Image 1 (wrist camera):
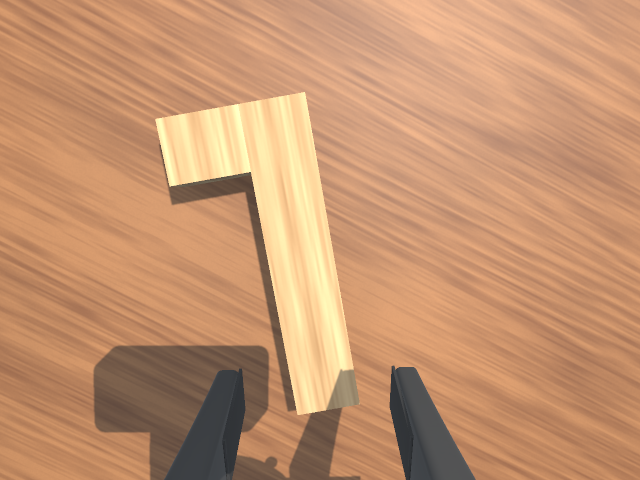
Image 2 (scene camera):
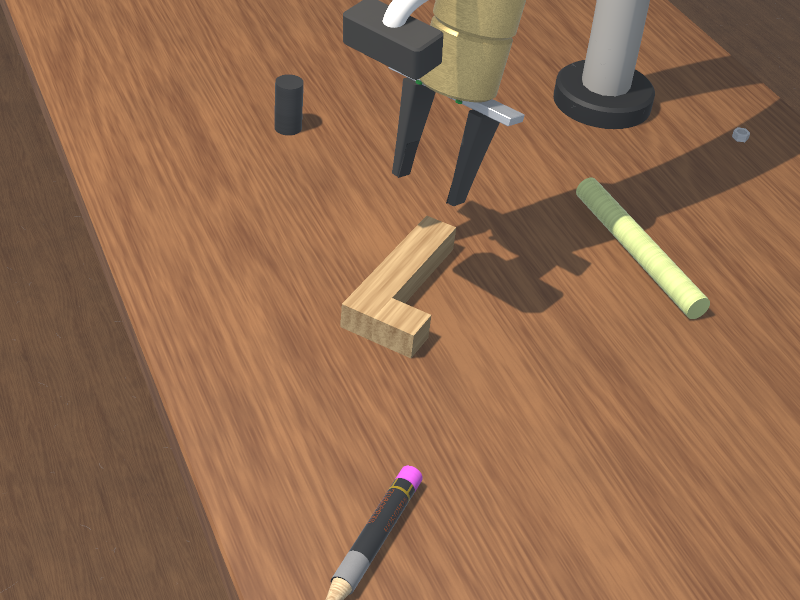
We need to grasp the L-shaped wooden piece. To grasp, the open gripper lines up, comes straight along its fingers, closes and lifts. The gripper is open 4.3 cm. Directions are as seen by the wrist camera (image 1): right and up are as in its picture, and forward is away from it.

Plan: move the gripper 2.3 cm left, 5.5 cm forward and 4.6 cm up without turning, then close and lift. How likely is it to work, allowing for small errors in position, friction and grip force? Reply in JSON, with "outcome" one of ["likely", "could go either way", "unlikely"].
{"outcome": "unlikely"}
